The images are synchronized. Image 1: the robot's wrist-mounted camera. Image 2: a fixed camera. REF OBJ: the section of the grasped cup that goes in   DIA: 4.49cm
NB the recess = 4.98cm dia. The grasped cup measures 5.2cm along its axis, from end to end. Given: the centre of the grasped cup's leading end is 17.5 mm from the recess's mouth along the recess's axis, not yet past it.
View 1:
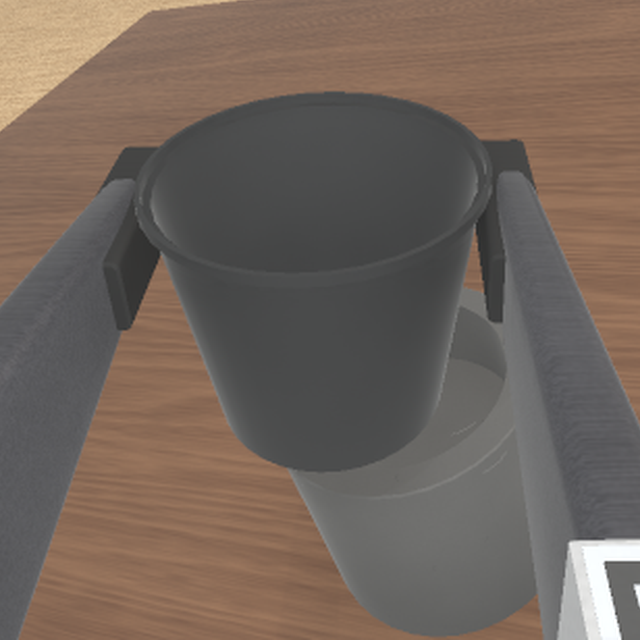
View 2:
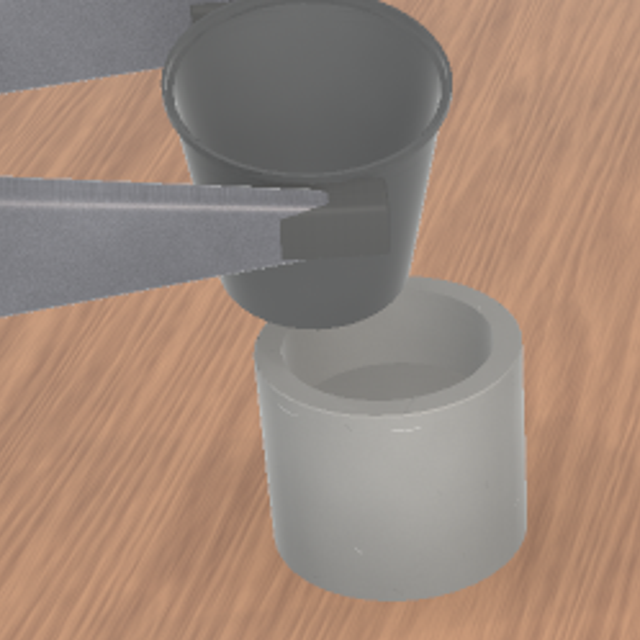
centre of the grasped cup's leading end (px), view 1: (333, 382)
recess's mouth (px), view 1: (400, 376)
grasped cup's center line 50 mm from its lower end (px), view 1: (316, 176)
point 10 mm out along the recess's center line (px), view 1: (389, 346)
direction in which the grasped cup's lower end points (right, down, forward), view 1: [0.01, 0.88, 0.48]
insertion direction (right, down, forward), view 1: [0.25, 0.83, 0.50]
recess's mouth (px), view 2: (387, 342)
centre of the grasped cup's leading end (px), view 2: (314, 261)
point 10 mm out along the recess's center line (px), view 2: (385, 305)
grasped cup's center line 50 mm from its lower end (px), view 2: (307, 86)
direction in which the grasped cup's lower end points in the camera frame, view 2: [-0.03, 0.58, 0.81]
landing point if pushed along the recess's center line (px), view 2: (320, 327)
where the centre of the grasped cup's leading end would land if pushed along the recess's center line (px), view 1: (356, 438)
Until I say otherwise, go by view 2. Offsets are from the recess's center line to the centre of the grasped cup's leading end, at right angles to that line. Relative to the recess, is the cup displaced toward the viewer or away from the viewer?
Away from the viewer
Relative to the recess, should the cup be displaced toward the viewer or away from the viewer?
Toward the viewer
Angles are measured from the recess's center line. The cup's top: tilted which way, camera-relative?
Toward the camera.
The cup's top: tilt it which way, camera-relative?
Away from the camera.
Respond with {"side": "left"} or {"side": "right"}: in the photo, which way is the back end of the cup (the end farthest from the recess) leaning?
{"side": "right"}
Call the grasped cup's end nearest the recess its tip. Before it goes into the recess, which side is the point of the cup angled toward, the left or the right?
It's angled toward the left.
